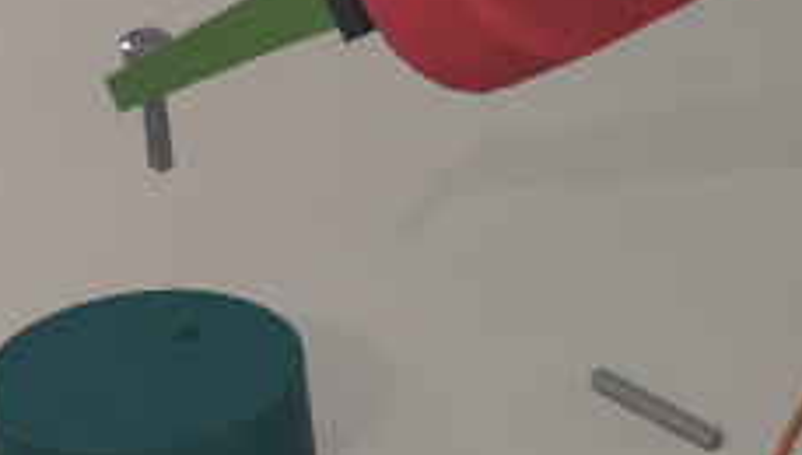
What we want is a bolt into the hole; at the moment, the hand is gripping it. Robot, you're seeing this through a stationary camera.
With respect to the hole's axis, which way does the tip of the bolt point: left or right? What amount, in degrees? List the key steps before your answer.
Tip at (161, 166)
20 mm back along its center line: (150, 73)
If it were straight, that would be at (147, 70)
The difference has a component of 2.5 px right
At about 5.29 px/mm, that's 2.5 / 5.29 = 0.5 mm
Its top leans asin(0.5 / 20) = 1° that way, so its tip points left
=> Left, 1 degree

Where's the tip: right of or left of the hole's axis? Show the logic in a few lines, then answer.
Tip at (161, 166), hole at (192, 333)
Gap along the axis ≈ 35.5 mm
Pushed straight in, it lands at (184, 328)
Its miss has a component of 6.6 px left
Scale that way ≈ 5.04 px/mm
Offset = 6.6 / 5.04 = 1.3 mm
=> Left

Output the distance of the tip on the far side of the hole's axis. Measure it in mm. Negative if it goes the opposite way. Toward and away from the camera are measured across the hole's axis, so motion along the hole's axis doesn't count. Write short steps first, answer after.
Tip at (161, 166), hole at (192, 333)
Gap along the axis ≈ 35.5 mm
Pushed straight in, it lands at (184, 328)
Its miss has a component of 6.1 px away from the camera
Scale that way ≈ 2.38 px/mm
Offset = 6.1 / 2.38 = 2.6 mm
=> 2.6

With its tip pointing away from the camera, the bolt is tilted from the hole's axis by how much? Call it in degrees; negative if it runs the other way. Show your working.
Tip at (161, 166)
20 mm back along its center line: (150, 73)
If it were straight, that would be at (147, 70)
The difference has a component of 2.9 px toward the camera
At about 2.17 px/mm, that's 2.9 / 2.17 = 1.3 mm
Its top leans asin(1.3 / 20) = 4° that way, so its tip points away from the camera
=> 4
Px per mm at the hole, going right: 5.0
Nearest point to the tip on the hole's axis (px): (168, 171)
